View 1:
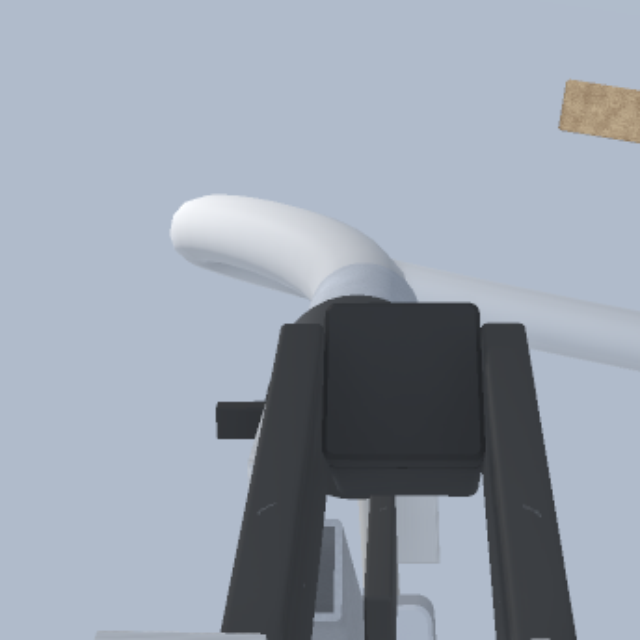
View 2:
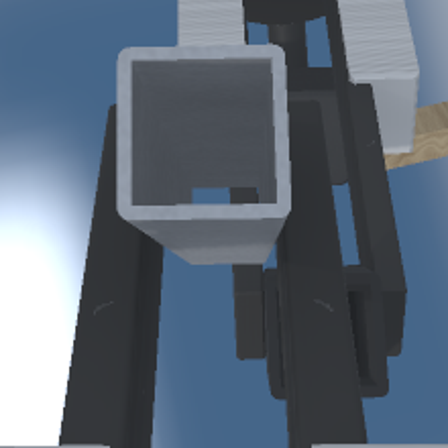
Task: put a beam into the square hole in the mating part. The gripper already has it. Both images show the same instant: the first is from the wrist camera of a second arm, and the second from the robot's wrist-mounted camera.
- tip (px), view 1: (294, 568)
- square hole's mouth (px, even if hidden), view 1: (406, 423)
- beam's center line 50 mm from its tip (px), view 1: (320, 622)
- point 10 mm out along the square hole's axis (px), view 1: (407, 438)
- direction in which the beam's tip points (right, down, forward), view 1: [-0.07, -0.55, -0.83]
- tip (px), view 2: (226, 222)
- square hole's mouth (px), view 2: (326, 335)
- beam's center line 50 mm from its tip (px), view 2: (220, 201)
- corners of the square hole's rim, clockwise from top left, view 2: (282, 293), (364, 291), (370, 378), (287, 380)
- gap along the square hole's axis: 5.6 mm
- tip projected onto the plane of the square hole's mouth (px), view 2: (226, 221)
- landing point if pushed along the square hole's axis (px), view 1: (290, 564)

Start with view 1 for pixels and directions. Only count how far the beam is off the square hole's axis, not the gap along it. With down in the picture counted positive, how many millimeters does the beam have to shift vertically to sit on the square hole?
-20.7 mm

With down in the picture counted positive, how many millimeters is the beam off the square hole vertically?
20.7 mm

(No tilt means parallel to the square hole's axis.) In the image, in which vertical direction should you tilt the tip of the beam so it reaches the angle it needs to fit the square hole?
Down

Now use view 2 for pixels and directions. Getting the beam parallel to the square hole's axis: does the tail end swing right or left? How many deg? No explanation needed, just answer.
0°
